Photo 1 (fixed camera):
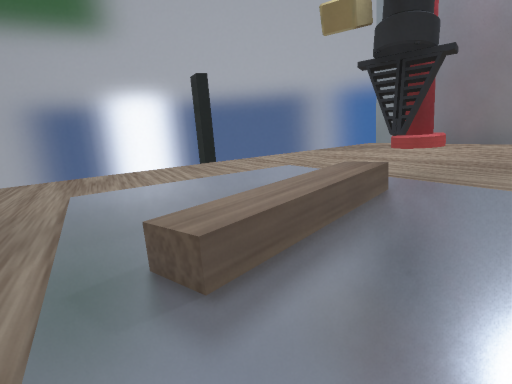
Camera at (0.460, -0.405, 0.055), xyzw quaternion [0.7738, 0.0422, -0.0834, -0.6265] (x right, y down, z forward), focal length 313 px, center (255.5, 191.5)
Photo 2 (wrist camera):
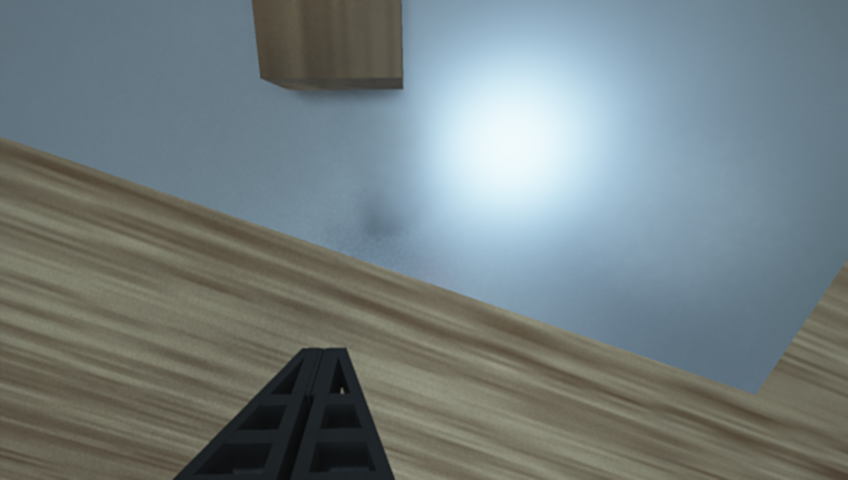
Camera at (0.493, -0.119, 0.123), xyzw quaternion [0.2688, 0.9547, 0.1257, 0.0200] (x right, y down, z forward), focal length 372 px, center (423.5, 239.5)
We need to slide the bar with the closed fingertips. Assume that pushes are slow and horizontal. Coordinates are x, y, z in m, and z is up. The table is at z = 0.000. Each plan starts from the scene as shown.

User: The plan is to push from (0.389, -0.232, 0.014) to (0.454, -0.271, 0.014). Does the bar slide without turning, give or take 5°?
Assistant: No.

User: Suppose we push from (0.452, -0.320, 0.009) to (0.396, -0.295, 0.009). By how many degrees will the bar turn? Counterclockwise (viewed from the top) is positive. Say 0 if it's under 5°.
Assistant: -19

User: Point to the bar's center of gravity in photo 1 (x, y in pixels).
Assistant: (304, 200)
